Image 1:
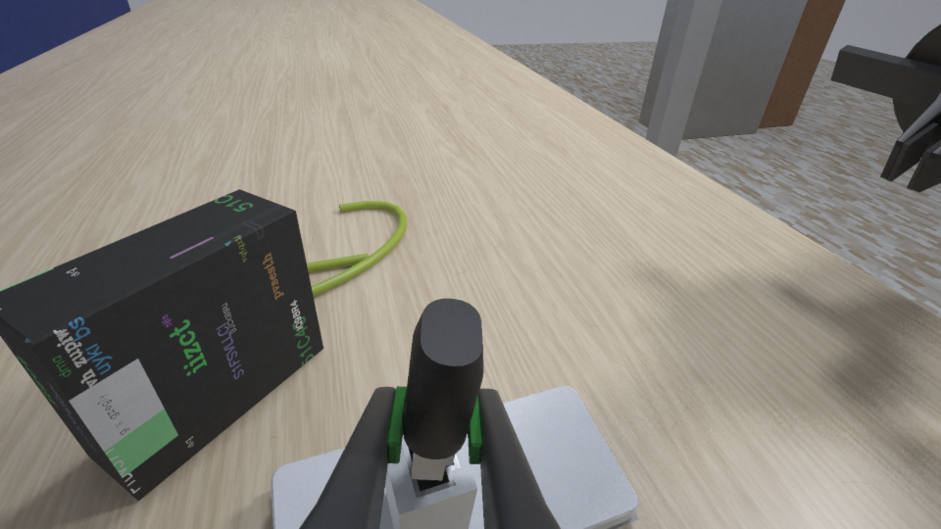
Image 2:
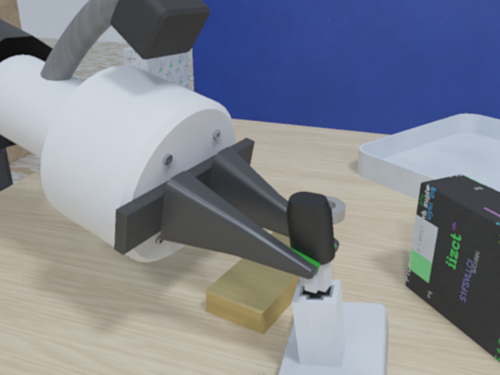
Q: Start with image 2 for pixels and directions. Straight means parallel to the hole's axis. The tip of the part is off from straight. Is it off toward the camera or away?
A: away

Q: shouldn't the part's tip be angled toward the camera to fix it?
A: yes

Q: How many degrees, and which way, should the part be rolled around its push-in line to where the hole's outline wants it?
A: 18° counterclockwise.
